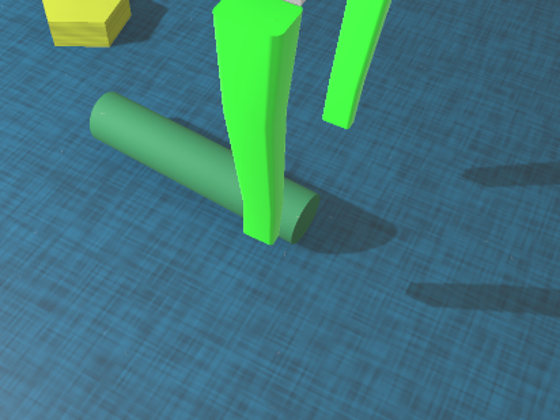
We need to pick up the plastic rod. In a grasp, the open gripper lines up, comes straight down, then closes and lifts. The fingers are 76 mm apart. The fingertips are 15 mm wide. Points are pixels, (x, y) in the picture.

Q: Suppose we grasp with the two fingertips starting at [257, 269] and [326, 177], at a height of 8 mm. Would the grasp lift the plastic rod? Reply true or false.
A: true
